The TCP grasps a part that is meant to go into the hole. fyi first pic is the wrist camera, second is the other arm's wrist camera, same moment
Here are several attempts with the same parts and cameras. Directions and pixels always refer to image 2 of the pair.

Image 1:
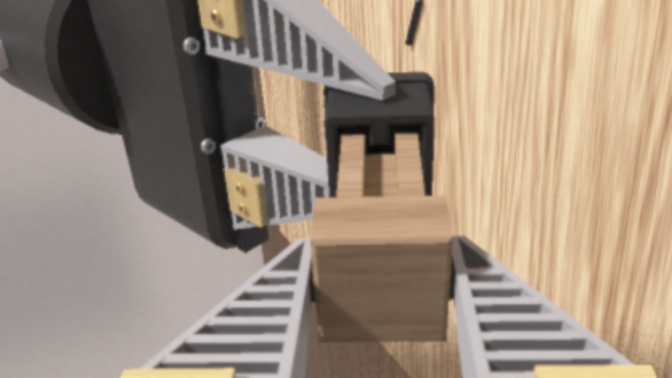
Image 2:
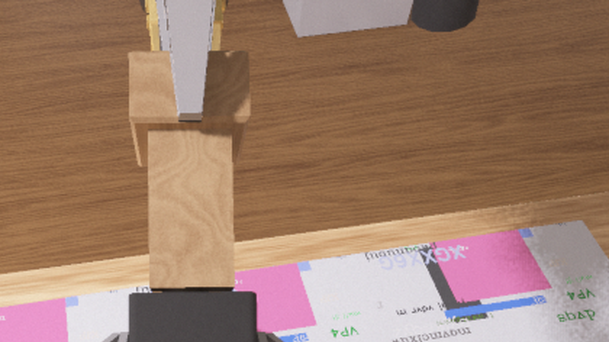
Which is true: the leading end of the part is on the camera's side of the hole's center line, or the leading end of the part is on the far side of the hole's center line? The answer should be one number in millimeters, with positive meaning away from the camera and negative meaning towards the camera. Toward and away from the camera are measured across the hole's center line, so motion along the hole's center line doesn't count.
0
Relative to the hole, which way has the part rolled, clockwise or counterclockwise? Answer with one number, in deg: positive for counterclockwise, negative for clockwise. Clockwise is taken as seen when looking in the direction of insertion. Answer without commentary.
0
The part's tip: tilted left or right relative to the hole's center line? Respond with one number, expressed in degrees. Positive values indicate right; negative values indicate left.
0
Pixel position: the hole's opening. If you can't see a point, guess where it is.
[191, 302]

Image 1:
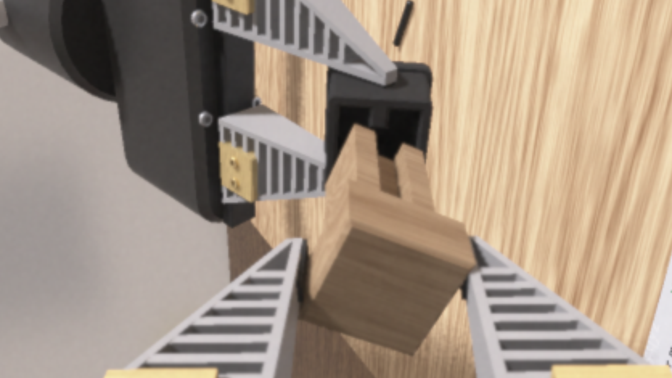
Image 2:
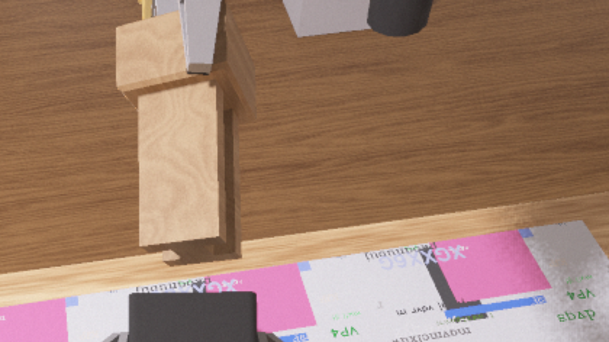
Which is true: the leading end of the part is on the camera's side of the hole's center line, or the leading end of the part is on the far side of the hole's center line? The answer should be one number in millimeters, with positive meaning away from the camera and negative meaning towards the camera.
-1
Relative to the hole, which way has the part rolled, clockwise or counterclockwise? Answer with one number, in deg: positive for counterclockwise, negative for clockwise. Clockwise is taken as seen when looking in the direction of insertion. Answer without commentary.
-21
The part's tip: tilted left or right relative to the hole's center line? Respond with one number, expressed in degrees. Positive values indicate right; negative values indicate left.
0
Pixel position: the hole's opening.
[191, 302]

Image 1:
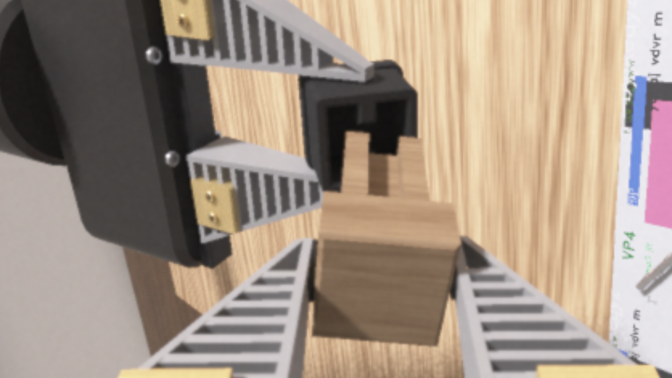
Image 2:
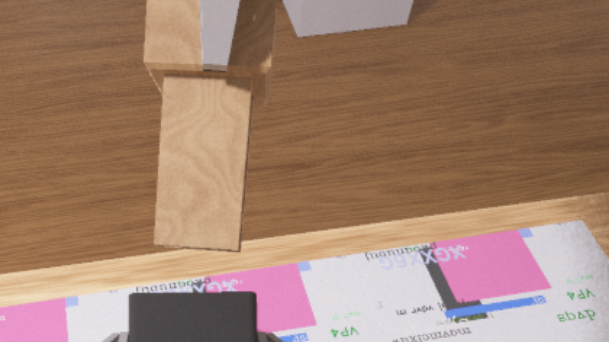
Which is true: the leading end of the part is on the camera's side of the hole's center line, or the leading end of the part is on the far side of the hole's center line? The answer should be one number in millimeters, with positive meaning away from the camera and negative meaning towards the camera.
0
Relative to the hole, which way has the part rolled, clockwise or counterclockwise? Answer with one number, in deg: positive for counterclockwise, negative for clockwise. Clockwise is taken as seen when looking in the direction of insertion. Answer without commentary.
-7
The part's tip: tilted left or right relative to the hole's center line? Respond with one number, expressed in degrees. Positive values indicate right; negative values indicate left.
-5
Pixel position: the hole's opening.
[191, 302]

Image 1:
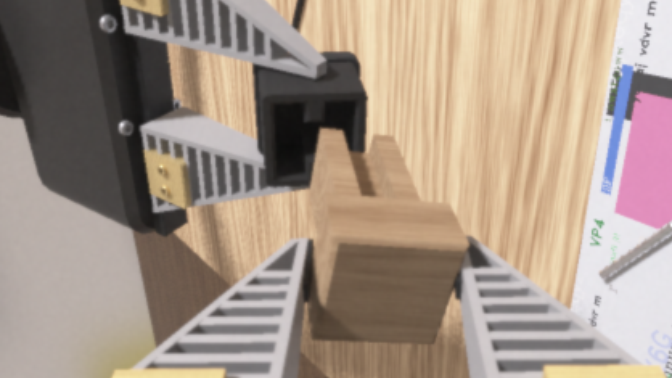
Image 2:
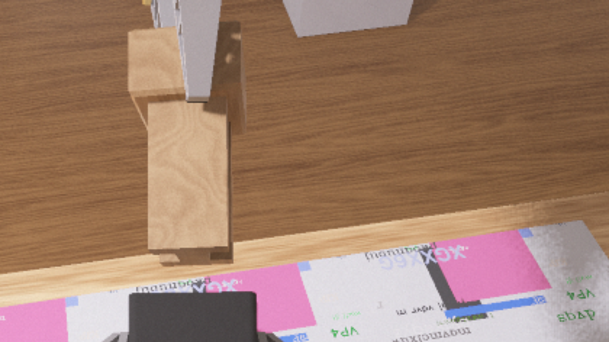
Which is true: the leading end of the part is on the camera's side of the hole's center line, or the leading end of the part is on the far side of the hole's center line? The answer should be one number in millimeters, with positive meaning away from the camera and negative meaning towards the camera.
8
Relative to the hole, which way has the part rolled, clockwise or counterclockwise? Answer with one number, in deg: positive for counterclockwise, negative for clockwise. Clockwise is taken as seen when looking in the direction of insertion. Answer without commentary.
-9
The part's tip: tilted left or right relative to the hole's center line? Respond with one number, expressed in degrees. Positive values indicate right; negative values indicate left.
0
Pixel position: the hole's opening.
[191, 302]

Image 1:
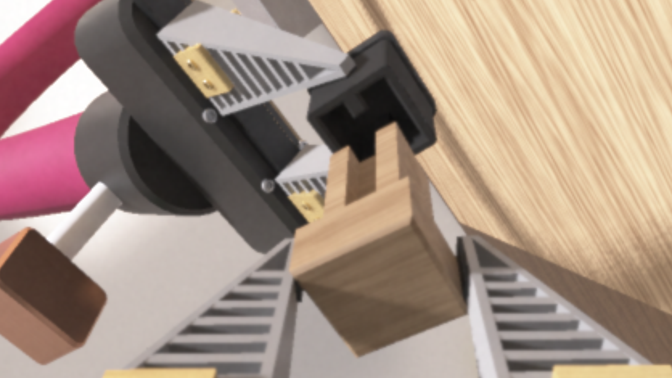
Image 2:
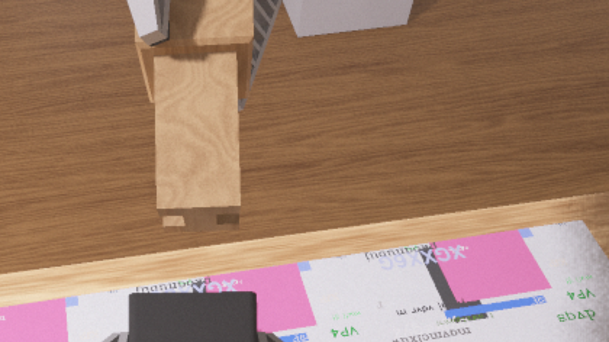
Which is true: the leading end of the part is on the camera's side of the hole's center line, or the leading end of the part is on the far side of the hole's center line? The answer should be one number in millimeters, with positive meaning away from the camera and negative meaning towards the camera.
1
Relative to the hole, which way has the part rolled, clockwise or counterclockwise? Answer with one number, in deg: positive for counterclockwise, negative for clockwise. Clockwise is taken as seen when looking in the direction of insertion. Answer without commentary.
-4
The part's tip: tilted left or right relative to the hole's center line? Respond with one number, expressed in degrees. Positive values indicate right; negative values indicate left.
0
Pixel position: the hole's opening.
[191, 302]

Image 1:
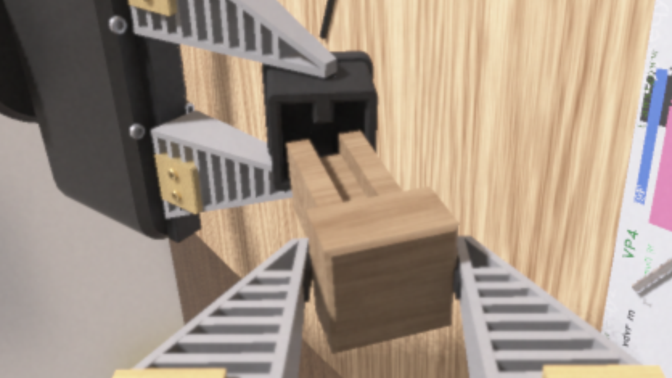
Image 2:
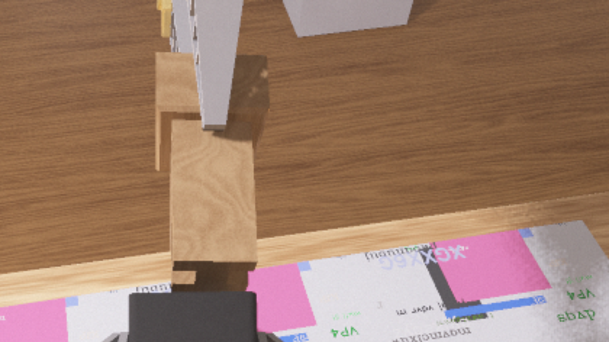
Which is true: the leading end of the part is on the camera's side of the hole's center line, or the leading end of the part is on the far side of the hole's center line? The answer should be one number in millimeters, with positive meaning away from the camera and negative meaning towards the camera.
0
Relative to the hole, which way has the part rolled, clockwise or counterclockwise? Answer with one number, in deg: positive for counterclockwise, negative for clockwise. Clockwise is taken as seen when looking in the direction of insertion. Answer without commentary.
3
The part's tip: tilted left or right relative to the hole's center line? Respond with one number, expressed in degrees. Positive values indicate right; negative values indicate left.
0
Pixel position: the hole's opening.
[191, 302]
